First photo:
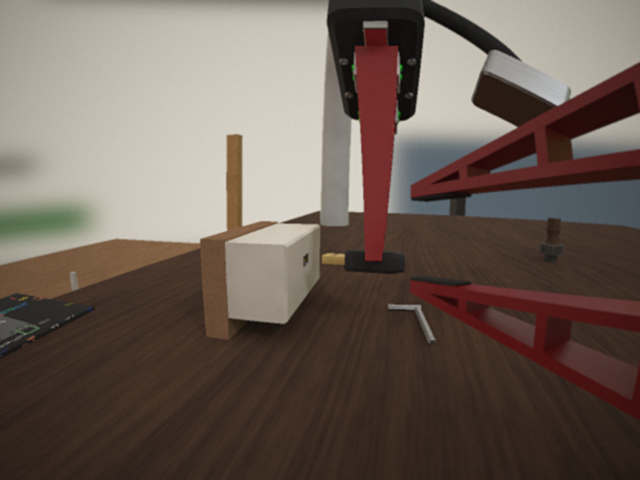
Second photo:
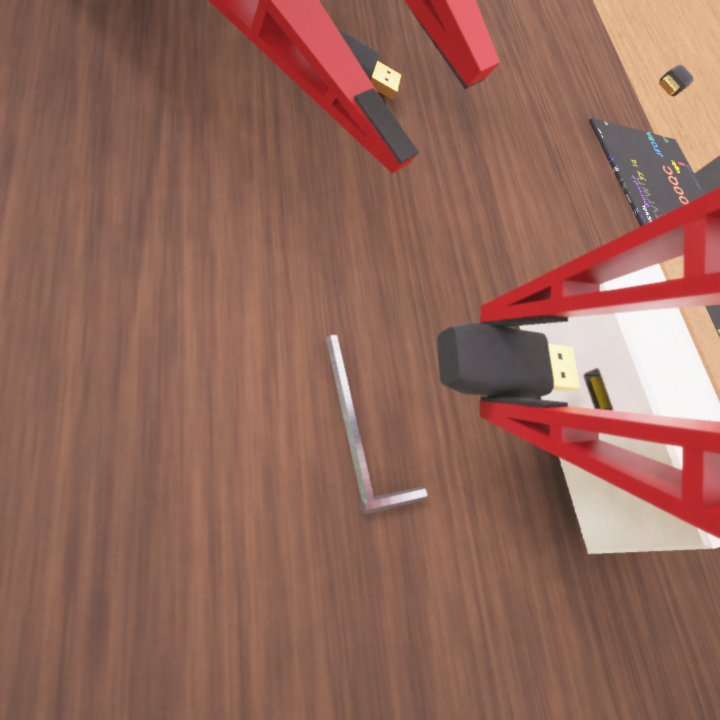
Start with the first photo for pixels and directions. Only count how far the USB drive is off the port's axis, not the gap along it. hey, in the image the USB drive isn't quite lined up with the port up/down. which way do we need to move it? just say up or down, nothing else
down

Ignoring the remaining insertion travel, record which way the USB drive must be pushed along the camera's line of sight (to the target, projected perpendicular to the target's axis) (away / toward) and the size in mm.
Away, 6 mm

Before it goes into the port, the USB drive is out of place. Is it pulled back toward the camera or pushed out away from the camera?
Pulled back

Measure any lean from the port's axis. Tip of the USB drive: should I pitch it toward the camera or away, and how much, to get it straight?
Toward, 5°

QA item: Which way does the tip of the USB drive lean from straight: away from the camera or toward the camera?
The tip leans 5° away from the camera.

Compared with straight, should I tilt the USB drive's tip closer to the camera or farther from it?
Closer to the camera.
